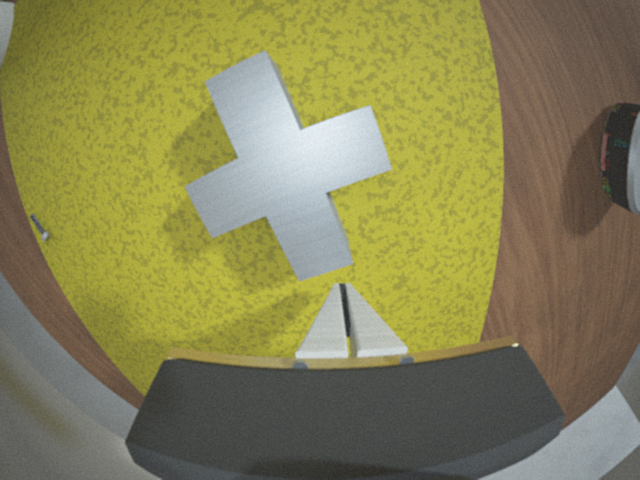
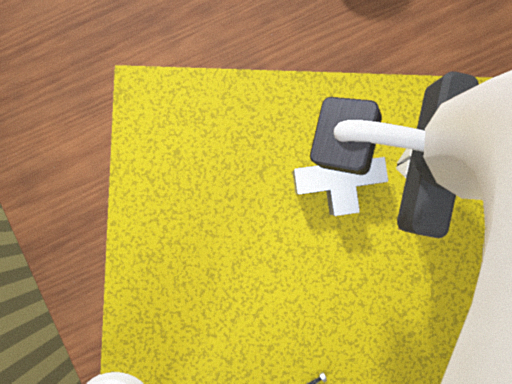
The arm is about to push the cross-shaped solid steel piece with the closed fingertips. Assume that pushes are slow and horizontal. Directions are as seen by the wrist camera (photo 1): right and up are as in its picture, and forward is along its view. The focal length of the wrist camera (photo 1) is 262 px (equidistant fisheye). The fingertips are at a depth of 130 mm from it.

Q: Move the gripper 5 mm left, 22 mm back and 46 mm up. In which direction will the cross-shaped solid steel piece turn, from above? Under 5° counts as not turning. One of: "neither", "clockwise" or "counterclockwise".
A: counterclockwise

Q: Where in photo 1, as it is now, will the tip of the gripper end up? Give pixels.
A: [333, 190]

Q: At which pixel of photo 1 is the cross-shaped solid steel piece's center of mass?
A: [286, 168]

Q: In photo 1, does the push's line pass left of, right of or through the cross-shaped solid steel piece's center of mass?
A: Right of it
